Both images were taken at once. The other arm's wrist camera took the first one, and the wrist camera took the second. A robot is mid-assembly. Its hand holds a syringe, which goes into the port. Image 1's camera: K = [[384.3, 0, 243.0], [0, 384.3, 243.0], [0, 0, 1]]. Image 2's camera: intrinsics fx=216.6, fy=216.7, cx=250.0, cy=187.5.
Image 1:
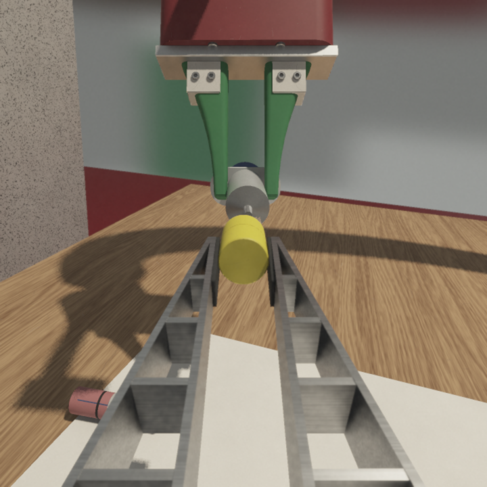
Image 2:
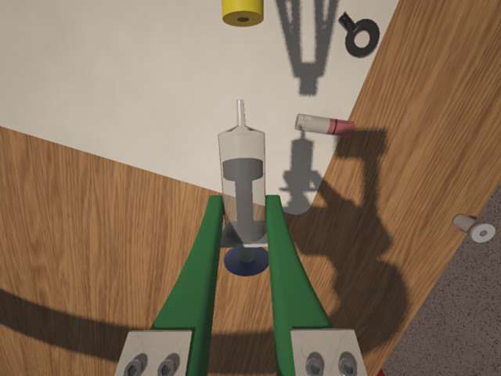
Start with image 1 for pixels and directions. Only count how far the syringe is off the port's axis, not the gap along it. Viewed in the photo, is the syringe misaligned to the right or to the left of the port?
Right

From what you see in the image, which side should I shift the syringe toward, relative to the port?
The left

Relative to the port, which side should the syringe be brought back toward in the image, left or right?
Left
